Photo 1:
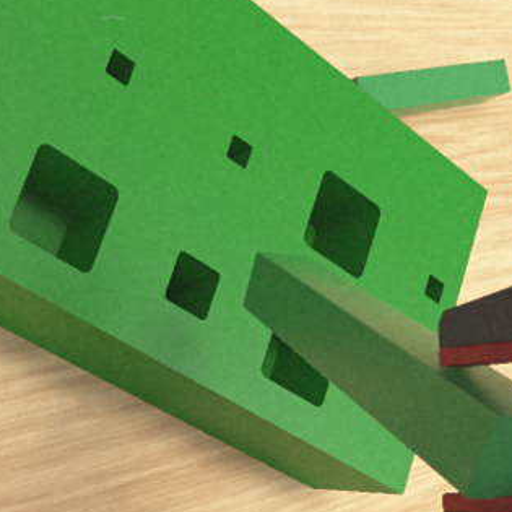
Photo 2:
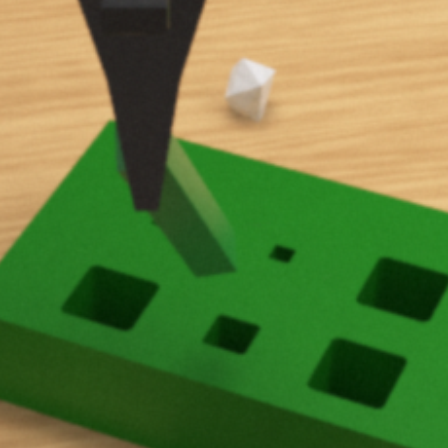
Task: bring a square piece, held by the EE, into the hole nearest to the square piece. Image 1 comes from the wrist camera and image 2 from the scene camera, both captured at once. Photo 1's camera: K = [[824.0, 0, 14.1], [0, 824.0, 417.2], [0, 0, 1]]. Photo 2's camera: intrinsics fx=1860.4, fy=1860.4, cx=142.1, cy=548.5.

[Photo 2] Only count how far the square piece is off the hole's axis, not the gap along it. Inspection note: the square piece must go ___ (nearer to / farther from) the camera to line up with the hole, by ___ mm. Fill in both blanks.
Farther from, 5.3 mm
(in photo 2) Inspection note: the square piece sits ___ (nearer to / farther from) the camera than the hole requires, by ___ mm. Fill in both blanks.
Nearer to, 5.3 mm
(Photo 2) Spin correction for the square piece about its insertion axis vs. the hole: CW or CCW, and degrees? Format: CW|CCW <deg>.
CW 24
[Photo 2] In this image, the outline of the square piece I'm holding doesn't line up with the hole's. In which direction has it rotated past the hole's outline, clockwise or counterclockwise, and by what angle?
Counterclockwise, 24°.
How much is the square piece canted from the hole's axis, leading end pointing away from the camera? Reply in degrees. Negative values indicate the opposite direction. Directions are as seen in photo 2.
29
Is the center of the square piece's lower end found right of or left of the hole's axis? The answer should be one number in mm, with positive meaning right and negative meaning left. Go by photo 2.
-4.9
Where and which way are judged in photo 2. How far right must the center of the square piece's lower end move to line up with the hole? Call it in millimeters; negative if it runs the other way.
4.9
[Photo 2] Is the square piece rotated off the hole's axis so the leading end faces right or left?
Right
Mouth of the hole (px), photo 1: [192, 285]
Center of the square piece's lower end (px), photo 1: [276, 282]
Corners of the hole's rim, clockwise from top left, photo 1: [180, 248], [221, 274], [205, 322], [163, 297]
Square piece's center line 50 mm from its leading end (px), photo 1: [426, 390]
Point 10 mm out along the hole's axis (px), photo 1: [220, 278]
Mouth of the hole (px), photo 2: [231, 334]
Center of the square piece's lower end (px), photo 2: [214, 254]
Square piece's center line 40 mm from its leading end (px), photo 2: [174, 195]
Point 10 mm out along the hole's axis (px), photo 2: [232, 306]
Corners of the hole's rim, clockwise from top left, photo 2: [219, 313], [262, 326], [243, 355], [200, 342]
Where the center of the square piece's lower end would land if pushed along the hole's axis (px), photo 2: [213, 347]
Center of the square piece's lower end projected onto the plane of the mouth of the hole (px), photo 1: [175, 307]
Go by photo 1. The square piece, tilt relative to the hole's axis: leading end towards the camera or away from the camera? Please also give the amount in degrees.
Away, 23 degrees
